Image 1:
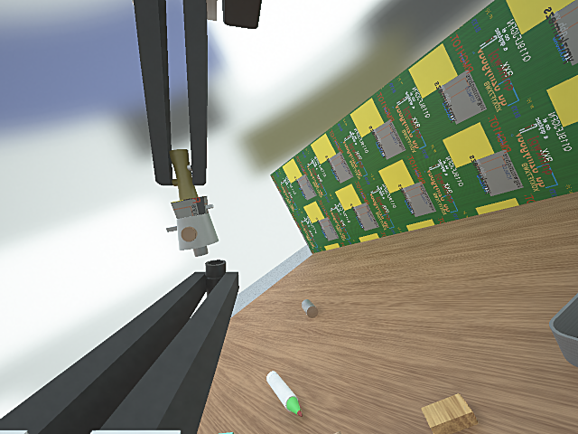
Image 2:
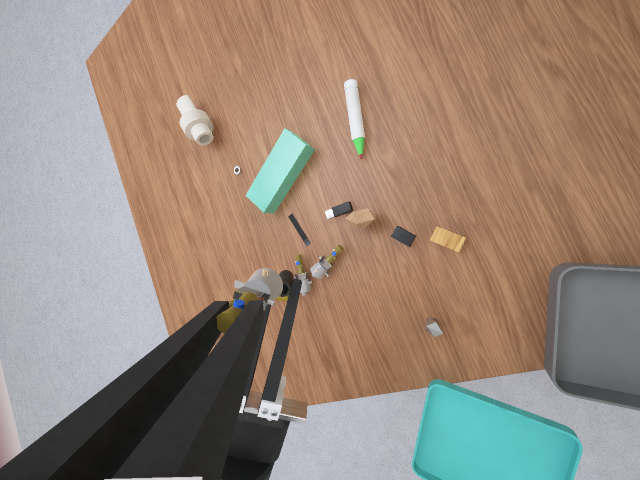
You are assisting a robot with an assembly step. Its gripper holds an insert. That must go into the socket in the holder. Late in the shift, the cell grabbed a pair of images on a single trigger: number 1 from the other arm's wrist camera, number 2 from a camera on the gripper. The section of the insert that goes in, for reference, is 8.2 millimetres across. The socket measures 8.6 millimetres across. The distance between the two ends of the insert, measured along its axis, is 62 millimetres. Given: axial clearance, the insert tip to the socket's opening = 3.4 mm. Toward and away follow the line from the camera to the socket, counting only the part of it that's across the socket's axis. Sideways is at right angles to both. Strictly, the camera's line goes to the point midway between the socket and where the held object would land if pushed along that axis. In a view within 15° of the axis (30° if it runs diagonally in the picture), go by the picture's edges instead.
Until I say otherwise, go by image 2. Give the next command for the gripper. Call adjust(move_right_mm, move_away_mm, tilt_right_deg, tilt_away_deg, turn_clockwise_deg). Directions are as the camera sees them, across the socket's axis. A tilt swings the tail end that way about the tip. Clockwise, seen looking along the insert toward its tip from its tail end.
adjust(10.2, 3.9, 10, 0, 0)
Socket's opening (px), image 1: (215, 262)
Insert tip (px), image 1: (201, 254)
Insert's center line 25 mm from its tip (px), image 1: (192, 214)
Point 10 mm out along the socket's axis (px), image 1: (215, 245)
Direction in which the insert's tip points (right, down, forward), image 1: [0.18, 0.98, 0.11]
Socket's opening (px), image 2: (282, 289)
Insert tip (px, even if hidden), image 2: (269, 281)
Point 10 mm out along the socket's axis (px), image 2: (280, 295)
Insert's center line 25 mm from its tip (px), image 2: (255, 295)
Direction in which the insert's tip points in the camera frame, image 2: [0.15, -0.19, 0.97]
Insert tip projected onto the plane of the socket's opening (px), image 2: (270, 279)
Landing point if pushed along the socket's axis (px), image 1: (201, 260)
